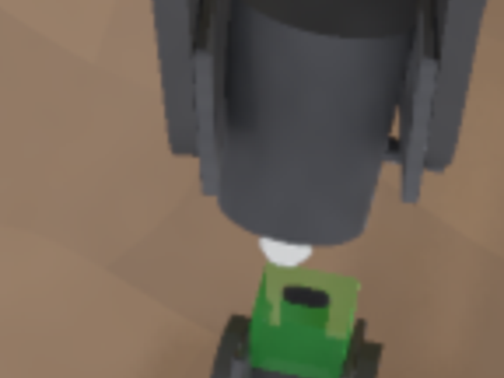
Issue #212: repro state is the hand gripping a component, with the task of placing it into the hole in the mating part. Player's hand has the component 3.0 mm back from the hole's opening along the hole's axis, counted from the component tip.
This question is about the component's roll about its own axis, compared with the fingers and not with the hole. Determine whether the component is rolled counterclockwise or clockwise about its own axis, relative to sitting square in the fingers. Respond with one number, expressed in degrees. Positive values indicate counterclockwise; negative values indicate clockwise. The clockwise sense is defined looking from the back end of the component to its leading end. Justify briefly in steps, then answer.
Across its leading end, its midline runs from [270, 256] to [296, 262]
Square in the fingers, that would run from [270, 258] to [296, 260]
So it's rolled about 8° clockwise
=> -8
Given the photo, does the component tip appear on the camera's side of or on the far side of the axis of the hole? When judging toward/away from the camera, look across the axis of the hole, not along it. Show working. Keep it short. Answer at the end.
Leading end at [283, 259], hole at [306, 296]
Gap along the axis ≈ 3.0 mm
Pushed straight in, it lands at [282, 276]
Its miss has a component of 18.6 px away from the camera
Scale that way ≈ 7.07 px/mm
Offset = 18.6 / 7.07 = 2.6 mm
=> far side
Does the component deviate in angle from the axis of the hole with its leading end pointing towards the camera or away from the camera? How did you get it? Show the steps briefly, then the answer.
Leading end at [283, 259]
30 mm back along its center line: [313, 76]
If it were straight, that would be at [295, 54]
The difference has a component of 18.7 px towards the camera
At about 7.82 px/mm, that's 18.7 / 7.82 = 2.4 mm
Its back end leans asin(2.4 / 30) = 5° that way, so its leading end points away from the camera
=> away
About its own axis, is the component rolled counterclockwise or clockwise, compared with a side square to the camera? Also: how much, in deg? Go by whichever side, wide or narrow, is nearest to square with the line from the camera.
clockwise, 3°
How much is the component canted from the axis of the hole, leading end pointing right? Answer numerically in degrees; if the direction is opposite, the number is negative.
-3
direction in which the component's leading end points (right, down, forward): [-0.10, 0.45, 0.89]
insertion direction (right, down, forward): [-0.05, 0.53, 0.85]
